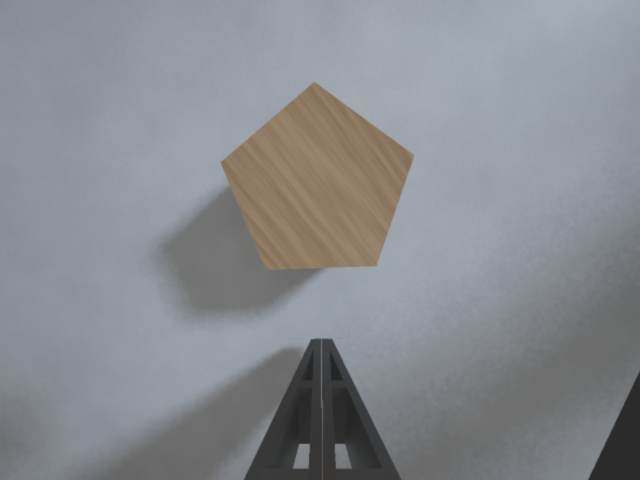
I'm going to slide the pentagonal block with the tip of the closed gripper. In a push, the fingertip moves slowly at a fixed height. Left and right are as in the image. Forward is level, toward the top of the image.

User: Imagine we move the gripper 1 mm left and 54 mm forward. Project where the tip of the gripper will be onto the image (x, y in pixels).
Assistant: (320, 227)

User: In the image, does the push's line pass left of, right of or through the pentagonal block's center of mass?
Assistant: Through it

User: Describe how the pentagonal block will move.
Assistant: It slides along with almost no turn.
